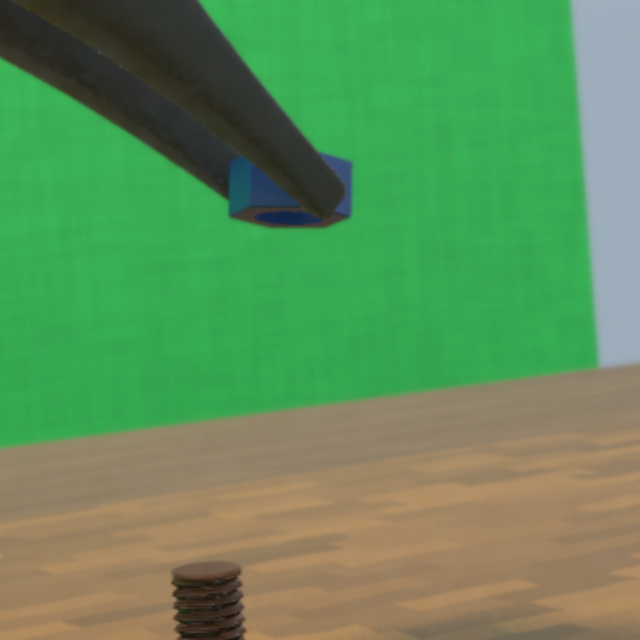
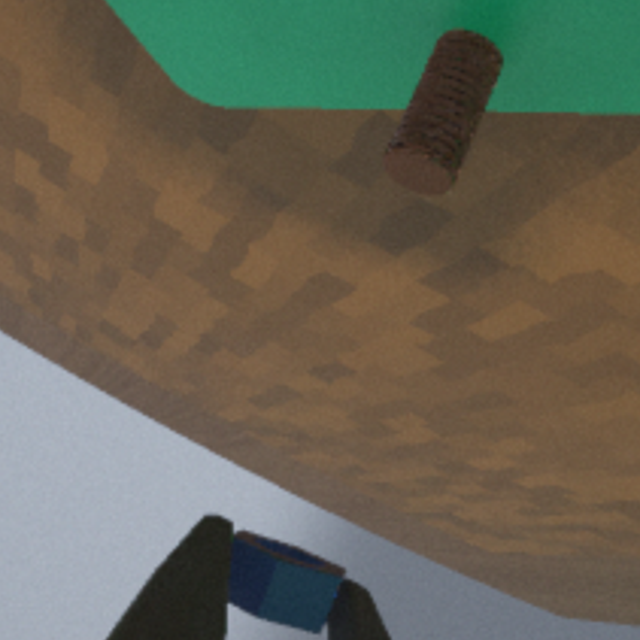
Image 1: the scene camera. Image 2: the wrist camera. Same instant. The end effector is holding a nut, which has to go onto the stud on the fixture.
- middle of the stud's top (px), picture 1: (205, 568)
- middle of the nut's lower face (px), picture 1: (289, 218)
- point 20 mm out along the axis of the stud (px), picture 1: (195, 421)
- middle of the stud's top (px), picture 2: (417, 175)
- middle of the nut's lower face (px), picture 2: (289, 552)
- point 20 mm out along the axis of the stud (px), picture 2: (355, 311)
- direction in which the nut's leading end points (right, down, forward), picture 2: [0.35, -0.89, 0.29]
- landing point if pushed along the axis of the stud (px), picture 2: (418, 268)
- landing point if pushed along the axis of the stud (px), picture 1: (312, 531)
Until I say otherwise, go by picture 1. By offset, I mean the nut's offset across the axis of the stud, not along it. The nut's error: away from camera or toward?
Away from the camera.
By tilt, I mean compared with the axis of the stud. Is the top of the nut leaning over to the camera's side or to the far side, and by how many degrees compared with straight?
To the far side, 12 degrees.
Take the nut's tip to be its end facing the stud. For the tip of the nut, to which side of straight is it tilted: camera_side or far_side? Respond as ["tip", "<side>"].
["tip", "camera_side"]
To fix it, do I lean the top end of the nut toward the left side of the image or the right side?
Left side
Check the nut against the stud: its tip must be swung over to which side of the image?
Right
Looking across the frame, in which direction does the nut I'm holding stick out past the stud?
To the right.
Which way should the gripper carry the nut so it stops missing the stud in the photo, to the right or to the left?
It should carry it to the left.
